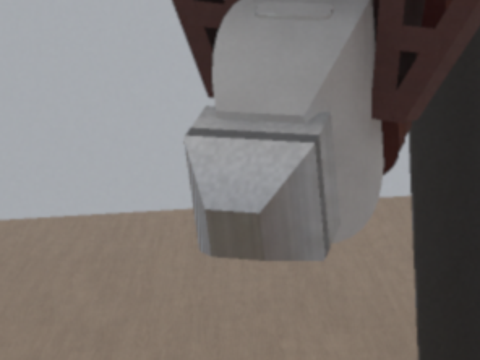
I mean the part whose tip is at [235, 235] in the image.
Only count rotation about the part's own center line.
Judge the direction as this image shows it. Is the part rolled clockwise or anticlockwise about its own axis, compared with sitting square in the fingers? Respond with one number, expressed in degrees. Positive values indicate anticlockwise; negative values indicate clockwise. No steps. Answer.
+5
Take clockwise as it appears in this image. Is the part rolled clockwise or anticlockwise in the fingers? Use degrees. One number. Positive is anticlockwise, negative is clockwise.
+5
